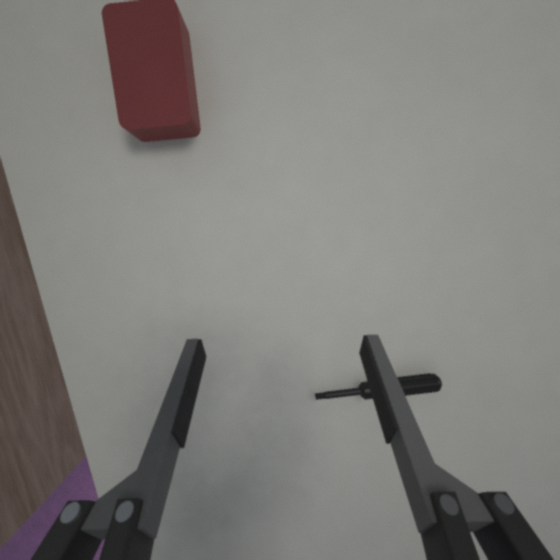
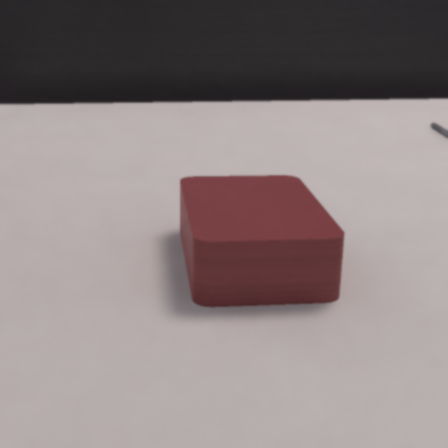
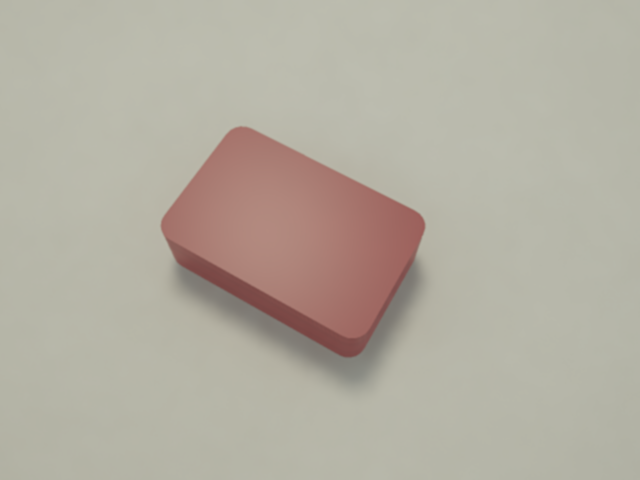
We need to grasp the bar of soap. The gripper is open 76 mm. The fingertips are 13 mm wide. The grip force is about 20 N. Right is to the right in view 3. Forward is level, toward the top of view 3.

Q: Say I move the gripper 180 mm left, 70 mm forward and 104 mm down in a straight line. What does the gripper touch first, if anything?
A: The bar of soap
